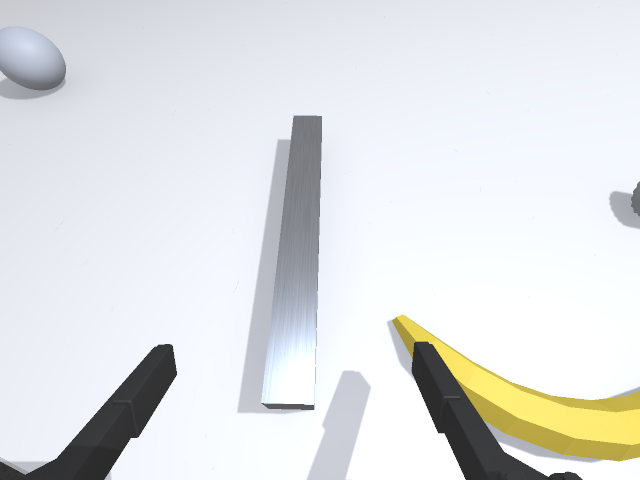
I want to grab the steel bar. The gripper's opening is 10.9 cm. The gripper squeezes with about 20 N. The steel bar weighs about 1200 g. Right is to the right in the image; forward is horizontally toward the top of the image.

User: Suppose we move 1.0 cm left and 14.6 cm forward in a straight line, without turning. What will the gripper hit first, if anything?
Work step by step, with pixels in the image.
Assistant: Path of the gripper's tip: (294, 358) to (290, 147)
Height above the table: 4.4 cm to 4.4 cm
Nothing is in the way.
Answer: Nothing
